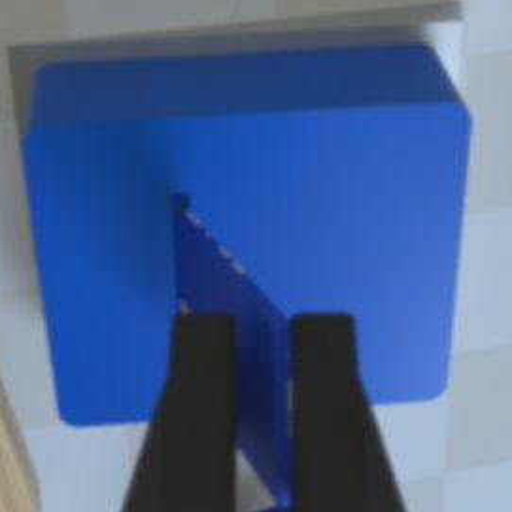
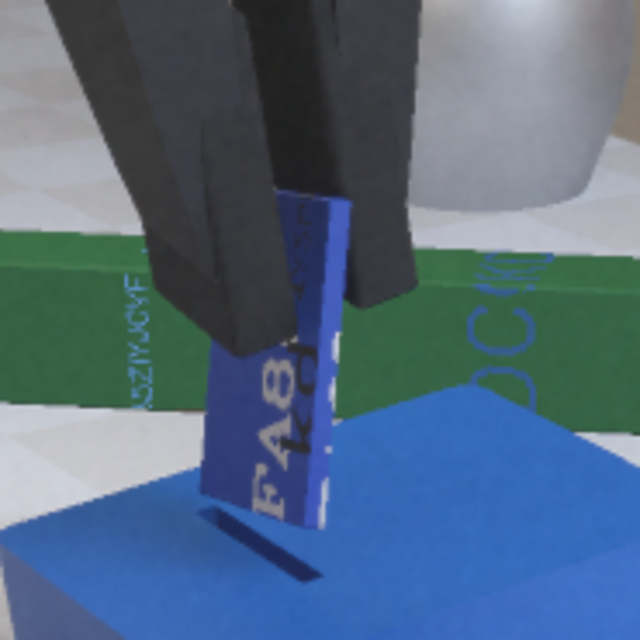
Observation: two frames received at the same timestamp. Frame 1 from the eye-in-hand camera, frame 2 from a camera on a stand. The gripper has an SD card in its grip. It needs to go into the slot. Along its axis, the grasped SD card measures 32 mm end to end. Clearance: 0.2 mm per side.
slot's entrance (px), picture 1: (183, 268)
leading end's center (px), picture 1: (186, 293)
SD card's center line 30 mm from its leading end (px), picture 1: (277, 409)
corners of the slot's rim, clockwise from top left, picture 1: (170, 193), (189, 192), (196, 337), (178, 339)
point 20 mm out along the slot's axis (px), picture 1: (190, 364)
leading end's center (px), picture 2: (259, 511)
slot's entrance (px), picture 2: (257, 543)
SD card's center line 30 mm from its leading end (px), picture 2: (283, 211)
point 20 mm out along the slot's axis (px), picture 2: (229, 357)
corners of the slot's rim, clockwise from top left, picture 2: (193, 512), (215, 505), (325, 575), (302, 583)
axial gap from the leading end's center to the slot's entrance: 3.9 mm
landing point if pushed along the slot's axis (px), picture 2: (264, 546)
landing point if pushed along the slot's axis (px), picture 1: (185, 276)
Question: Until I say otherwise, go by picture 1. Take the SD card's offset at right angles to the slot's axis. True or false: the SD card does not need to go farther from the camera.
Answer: True
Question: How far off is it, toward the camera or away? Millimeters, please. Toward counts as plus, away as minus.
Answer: -1.3 mm
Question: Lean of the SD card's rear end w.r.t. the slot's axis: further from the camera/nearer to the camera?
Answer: nearer
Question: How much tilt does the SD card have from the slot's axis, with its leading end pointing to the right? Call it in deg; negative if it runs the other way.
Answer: -18.0
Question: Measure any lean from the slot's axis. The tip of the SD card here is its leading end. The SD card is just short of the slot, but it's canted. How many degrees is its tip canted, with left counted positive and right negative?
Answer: +18.0°
